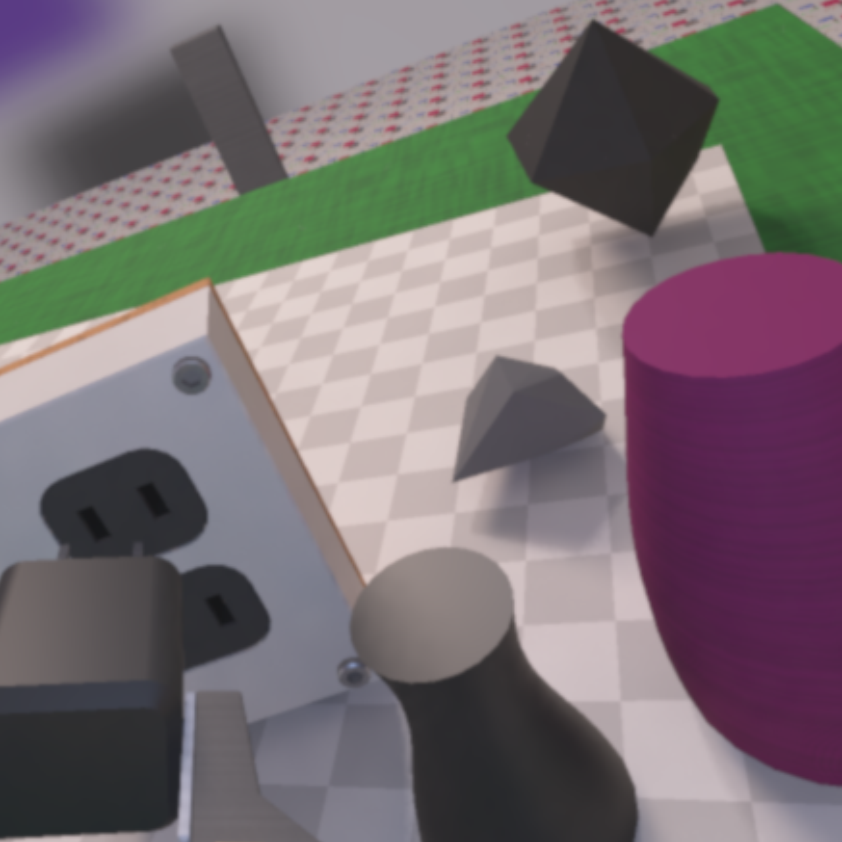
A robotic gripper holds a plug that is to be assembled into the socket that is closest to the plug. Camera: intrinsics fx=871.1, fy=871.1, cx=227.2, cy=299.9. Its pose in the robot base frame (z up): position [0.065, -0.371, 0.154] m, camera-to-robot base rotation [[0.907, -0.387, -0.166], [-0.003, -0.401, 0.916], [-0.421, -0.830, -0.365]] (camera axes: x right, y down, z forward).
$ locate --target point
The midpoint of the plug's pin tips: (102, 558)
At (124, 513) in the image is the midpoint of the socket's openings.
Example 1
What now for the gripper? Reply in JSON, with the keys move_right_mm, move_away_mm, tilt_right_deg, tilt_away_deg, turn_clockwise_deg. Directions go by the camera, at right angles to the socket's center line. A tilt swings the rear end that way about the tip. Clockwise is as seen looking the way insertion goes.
{"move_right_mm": 2.4, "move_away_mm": -0.1, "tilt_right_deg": -1, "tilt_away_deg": 11, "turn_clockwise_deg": -25}

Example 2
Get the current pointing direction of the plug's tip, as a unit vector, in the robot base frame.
[-0.13, 0.98, -0.14]

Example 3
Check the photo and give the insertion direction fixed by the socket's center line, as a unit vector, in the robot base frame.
[0.00, 1.00, 0.00]

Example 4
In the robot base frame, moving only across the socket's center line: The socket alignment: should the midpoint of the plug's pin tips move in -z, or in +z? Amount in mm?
1.3 mm -z

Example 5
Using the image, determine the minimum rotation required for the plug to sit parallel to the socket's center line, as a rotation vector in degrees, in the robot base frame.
[8, 0, -7]

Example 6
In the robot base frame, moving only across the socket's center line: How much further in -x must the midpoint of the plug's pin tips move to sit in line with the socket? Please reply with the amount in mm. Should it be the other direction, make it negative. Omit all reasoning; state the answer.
-2.0

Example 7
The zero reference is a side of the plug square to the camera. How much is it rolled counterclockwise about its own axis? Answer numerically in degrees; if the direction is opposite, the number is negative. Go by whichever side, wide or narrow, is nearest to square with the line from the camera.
10.3
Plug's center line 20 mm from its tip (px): (91, 626)
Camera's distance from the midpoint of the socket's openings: 17.0 cm
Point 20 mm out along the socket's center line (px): (111, 588)
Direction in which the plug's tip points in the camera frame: [-0.06, -0.23, 0.97]

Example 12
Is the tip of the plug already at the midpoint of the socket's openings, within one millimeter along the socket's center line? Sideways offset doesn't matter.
No
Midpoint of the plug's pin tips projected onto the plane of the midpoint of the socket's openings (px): (111, 511)
